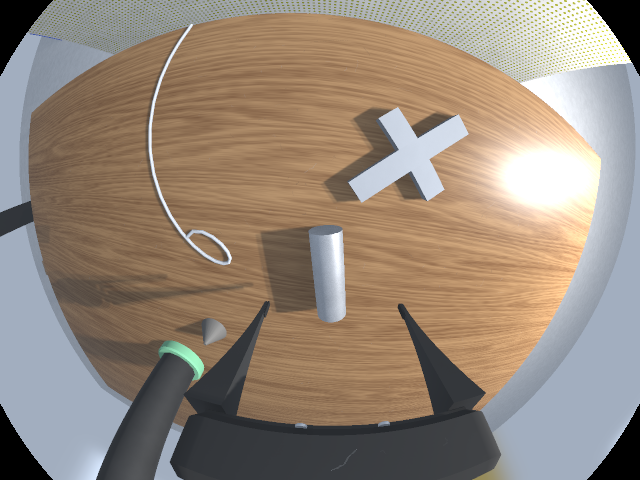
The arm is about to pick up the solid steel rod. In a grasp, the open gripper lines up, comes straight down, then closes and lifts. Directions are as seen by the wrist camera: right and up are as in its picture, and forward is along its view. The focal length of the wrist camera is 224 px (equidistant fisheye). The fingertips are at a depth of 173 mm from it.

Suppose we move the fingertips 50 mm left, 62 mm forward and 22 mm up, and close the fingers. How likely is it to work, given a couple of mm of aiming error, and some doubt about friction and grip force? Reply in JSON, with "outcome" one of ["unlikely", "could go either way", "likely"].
{"outcome": "unlikely"}
